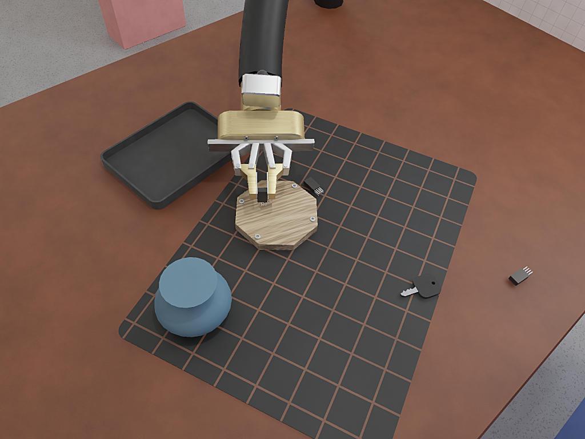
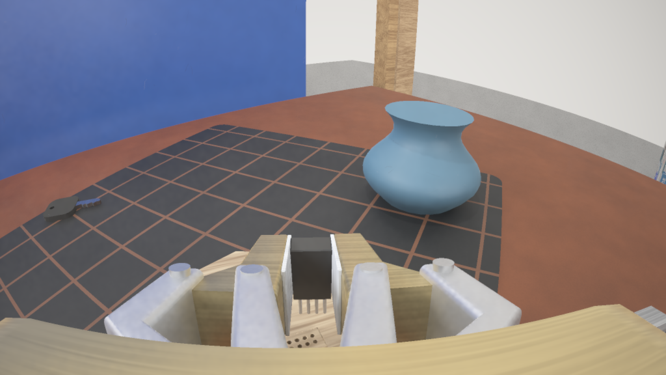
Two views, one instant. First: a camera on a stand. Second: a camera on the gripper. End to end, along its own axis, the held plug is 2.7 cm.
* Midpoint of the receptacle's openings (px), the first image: (265,201)
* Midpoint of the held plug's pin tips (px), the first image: (262,204)
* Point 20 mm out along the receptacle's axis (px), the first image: (265,190)
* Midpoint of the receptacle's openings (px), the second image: (302,341)
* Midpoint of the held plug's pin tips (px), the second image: (312,309)
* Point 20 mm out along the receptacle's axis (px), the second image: (299,298)
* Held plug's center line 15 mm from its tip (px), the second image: (311,275)
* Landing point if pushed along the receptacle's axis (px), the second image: (312,320)
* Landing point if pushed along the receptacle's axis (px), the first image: (262,207)
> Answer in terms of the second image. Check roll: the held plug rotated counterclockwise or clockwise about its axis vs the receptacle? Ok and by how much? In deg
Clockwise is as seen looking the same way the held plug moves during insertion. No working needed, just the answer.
20° clockwise
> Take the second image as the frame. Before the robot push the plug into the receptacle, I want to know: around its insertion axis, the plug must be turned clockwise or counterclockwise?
Counterclockwise
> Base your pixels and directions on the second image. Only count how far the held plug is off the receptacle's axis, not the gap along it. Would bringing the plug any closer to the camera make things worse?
No
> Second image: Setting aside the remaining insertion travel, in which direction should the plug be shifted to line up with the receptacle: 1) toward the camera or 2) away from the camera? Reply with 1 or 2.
1
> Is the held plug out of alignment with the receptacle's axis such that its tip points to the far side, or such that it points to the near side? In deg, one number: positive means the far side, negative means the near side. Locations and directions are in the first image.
0
